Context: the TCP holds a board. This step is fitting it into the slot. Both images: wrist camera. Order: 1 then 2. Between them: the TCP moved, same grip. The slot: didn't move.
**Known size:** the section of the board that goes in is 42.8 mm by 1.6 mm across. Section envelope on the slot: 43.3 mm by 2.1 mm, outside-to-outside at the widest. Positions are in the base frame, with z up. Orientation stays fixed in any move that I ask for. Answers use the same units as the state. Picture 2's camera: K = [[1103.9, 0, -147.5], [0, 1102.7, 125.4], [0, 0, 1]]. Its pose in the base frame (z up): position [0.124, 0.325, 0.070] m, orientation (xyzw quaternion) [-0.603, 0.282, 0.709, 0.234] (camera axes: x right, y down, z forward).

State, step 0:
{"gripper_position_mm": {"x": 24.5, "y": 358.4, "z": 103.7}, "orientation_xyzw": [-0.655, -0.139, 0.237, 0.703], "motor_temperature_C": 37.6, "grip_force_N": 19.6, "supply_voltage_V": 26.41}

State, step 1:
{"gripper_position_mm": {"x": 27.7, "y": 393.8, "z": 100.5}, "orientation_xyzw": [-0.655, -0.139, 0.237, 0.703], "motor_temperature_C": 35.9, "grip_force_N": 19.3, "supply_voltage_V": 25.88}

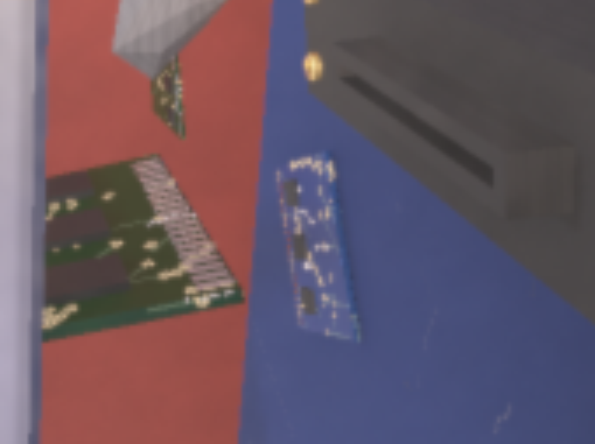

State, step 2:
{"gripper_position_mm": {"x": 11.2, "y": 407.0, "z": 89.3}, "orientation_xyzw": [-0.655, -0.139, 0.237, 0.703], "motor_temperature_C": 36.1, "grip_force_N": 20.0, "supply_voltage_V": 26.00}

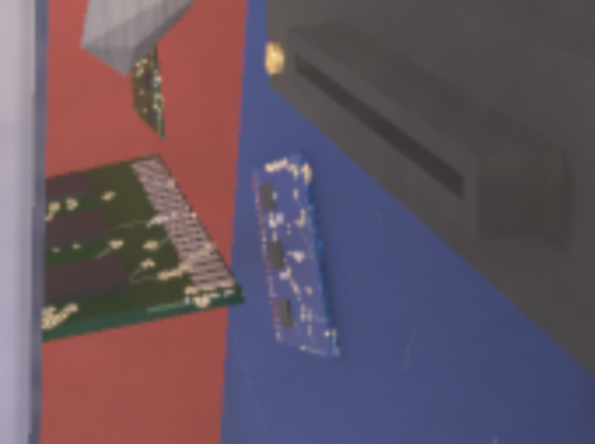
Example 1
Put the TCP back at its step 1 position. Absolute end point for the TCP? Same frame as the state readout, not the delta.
{"x": 27.7, "y": 393.8, "z": 100.5}
